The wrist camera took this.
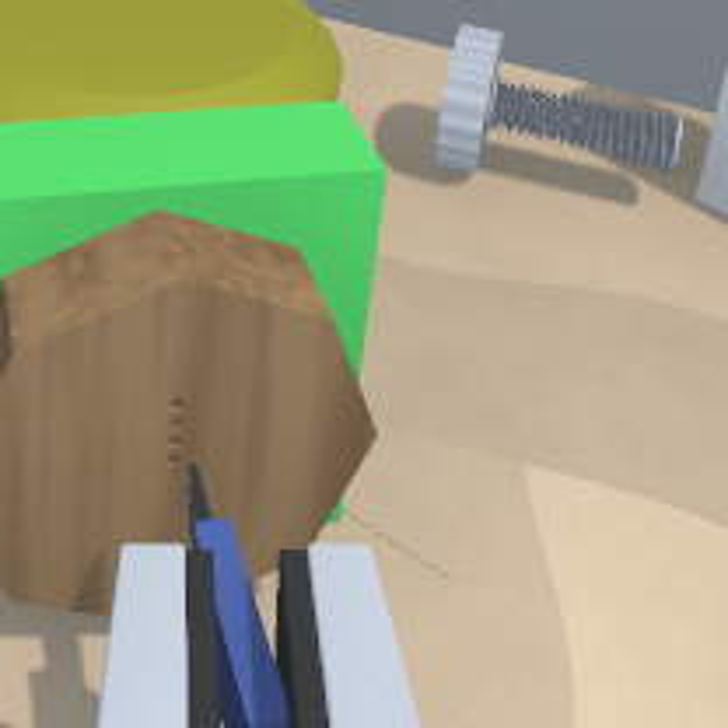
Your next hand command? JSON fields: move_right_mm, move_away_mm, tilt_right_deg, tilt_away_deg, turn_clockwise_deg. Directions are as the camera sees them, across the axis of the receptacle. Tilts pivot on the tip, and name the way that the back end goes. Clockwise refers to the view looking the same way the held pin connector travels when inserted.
{"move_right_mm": 0.0, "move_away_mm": -0.1, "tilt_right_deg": 0, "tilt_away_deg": 0, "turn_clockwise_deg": 3}
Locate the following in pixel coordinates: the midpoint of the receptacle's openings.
[175, 432]
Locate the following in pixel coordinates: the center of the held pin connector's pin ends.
[192, 496]
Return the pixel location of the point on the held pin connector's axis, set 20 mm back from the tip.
[245, 685]
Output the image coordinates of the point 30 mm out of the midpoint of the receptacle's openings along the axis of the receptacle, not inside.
[250, 702]
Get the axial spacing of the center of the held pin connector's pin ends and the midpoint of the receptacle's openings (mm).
8.4 mm
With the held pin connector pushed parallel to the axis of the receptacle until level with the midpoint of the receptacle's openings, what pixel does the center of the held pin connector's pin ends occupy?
[174, 433]
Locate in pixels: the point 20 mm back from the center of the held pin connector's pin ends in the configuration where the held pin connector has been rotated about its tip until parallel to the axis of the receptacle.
[245, 685]
